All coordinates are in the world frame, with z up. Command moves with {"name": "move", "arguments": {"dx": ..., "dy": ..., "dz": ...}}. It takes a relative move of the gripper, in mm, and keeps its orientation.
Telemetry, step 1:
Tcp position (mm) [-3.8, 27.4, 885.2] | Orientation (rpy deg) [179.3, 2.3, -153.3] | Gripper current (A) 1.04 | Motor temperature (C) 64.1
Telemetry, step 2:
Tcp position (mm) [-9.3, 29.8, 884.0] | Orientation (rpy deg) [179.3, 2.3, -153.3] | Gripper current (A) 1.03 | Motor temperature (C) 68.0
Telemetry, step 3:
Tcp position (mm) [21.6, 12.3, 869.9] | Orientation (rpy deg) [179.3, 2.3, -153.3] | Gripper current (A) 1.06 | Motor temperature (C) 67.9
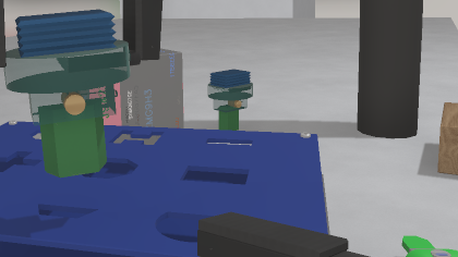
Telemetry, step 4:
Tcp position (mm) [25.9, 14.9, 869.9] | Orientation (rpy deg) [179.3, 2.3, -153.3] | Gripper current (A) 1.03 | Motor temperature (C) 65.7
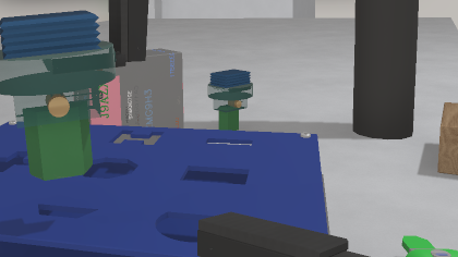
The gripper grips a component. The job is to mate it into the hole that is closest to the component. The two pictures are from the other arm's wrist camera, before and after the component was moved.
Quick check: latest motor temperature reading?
65.7 C
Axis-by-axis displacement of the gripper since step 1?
[29.7, -12.5, -15.3]
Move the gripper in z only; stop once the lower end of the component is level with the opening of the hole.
{"name": "move", "arguments": {"dx": 0.0, "dy": 0.0, "dz": -16.1}}
